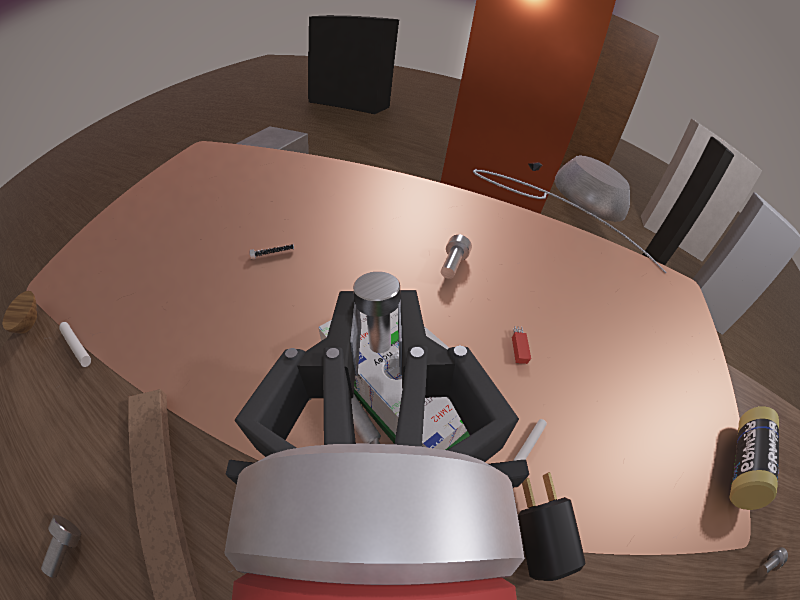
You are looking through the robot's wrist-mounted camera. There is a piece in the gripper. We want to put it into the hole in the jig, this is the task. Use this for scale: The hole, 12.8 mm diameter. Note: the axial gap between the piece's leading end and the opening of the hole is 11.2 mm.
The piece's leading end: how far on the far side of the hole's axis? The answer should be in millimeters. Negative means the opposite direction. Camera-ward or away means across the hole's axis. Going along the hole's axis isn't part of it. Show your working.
Tip at (380,345), hole at (396,367)
Gap along the axis ≈ 11.2 mm
Pushed straight in, it lands at (380,358)
Its miss has a component of 8.9 px away from the camera
Scale that way ≈ 1.64 px/mm
Offset = 8.9 / 1.64 = 5.4 mm
Final answer: 5.4
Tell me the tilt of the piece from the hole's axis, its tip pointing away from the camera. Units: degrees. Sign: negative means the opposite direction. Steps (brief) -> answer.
Tip at (380,345)
30 mm back along its center line: (377,296)
If it were straight, that would be at (379,299)
The difference has a component of 2.9 px away from the camera
At about 1.68 px/mm, that's 2.9 / 1.68 = 1.7 mm
Its back end leans asin(1.7 / 30) = 3° that way, so its tip points towards the camera
Final answer: -3
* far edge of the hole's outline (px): (396,357)
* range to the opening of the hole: 16.8 cm
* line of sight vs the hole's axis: 35 deg
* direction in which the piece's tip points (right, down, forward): [0.00, 0.75, 0.66]
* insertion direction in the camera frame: [-0.03, 0.71, 0.71]
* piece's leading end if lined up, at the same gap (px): (397,354)
